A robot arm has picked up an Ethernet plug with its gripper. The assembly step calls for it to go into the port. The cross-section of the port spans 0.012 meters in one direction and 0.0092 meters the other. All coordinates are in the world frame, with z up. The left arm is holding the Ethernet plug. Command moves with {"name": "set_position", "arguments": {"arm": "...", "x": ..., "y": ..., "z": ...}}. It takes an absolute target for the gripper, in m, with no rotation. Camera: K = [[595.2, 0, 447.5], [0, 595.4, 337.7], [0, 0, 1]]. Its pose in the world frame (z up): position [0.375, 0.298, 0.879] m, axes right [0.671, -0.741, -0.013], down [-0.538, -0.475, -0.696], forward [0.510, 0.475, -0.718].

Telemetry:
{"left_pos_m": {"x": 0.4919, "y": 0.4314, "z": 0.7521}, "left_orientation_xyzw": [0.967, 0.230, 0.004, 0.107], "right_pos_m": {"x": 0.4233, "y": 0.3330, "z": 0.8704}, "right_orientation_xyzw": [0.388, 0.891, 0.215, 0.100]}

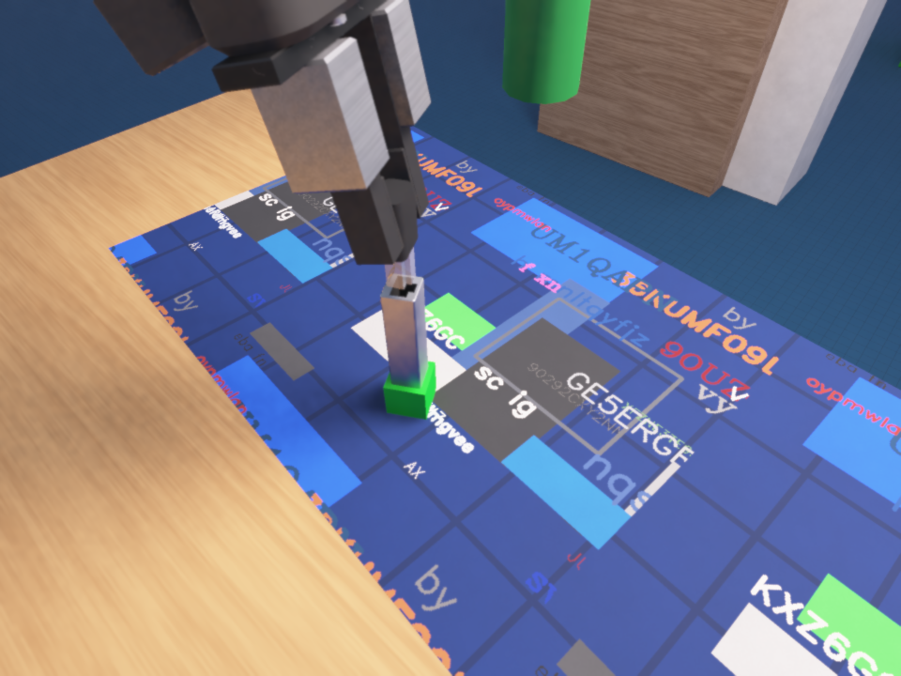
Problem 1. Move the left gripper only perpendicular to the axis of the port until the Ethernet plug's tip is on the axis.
{"name": "set_position", "arguments": {"arm": "left", "x": 0.4930, "y": 0.4321, "z": 0.7521}}
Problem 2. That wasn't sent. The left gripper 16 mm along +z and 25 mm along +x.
{"name": "set_position", "arguments": {"arm": "left", "x": 0.5169, "y": 0.4314, "z": 0.7681}}
